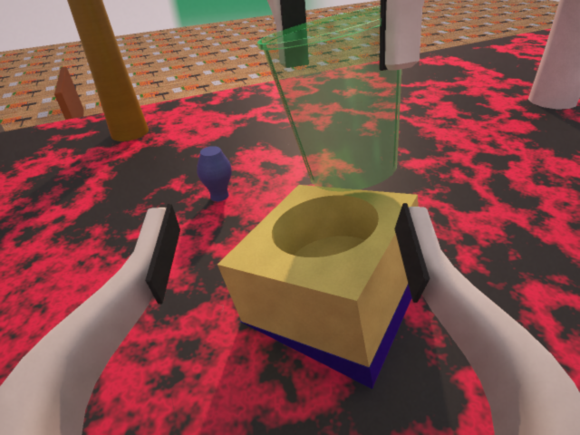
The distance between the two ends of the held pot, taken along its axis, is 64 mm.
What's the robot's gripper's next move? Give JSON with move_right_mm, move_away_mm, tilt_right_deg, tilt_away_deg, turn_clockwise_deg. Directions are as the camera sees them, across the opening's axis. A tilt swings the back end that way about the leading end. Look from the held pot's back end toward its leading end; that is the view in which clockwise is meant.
{"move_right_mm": -17.6, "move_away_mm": -21.9, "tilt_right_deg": 0, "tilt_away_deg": 0, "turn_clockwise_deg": 0}
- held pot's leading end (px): x=352, y=169
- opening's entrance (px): x=323, y=222
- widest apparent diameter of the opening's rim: 108 px
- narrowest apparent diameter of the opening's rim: 59 px
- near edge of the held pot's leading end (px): x=358, y=189
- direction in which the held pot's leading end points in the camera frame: [0.22, 0.83, 0.51]
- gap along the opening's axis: 13.1 mm
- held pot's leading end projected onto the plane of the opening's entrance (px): x=356, y=192
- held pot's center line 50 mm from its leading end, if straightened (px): x=335, y=61
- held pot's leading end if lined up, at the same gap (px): x=318, y=198
